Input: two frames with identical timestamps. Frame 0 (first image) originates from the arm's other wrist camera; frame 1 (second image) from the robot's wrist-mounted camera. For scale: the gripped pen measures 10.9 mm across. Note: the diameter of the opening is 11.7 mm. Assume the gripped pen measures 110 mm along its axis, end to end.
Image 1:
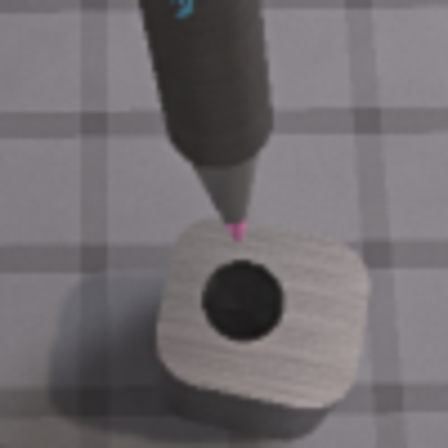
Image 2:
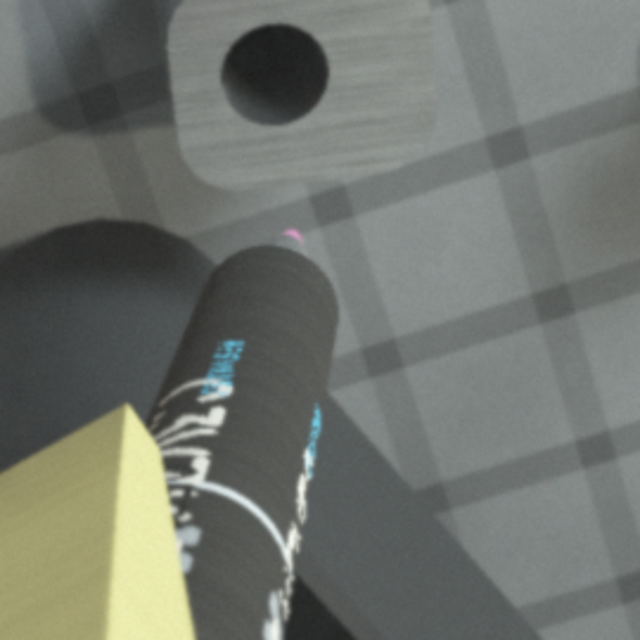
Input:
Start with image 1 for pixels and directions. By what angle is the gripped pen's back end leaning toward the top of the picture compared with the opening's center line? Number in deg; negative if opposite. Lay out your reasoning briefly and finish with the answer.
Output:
Leading end at (238, 238)
30 mm back along its center line: (215, 97)
If it were straight, that would be at (257, 157)
The difference has a component of 63.9 px toward the top of the picture
At about 9.7 px/mm, that's 63.9 / 9.7 = 6.6 mm
Its back end leans asin(6.6 / 30) = 13° that way, so its leading end points toward the bottom of the picture
Answer: 13

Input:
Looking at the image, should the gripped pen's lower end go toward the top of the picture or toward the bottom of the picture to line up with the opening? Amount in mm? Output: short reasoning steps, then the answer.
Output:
Leading end at (238, 238), opening at (243, 300)
Gap along the axis ≈ 37.9 mm
Pushed straight in, it lands at (221, 308)
Its miss has a component of 8.0 px toward the bottom of the picture
Scale that way ≈ 7.09 px/mm
Offset = 8.0 / 7.09 = 1.1 mm
Answer: Up, 1.1 mm

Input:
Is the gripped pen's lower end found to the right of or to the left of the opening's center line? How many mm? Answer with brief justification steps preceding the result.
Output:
Leading end at (238, 238), opening at (243, 300)
Gap along the axis ≈ 37.9 mm
Pushed straight in, it lands at (221, 308)
Its miss has a component of 22.5 px to the left
Scale that way ≈ 7.16 px/mm
Offset = 22.5 / 7.16 = 3.1 mm
Answer: Left, 3.1 mm

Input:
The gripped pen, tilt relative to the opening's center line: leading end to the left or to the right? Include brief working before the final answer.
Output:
Leading end at (238, 238)
30 mm back along its center line: (215, 97)
If it were straight, that would be at (257, 157)
The difference has a component of 39.9 px to the left
At about 10.26 px/mm, that's 39.9 / 10.26 = 3.9 mm
Its back end leans asin(3.9 / 30) = 7° that way, so its leading end points to the right
Answer: Right

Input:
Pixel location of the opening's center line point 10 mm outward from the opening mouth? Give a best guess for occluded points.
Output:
(248, 284)

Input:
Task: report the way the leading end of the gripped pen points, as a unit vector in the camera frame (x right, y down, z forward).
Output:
[0.13, 0.56, 0.82]

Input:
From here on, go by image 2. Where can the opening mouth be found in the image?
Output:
(274, 75)

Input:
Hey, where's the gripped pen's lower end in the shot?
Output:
(291, 235)

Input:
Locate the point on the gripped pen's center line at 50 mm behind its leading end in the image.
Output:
(238, 415)

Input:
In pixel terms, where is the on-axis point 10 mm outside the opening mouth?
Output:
(285, 107)

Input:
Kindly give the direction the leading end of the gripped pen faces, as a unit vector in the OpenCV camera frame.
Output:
[0.18, -0.23, 0.96]

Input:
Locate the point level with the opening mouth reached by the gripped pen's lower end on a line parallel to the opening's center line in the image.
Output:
(250, 93)

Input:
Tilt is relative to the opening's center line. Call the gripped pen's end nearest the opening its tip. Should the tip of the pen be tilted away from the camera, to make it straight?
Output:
No

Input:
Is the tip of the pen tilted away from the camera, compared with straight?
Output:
Yes
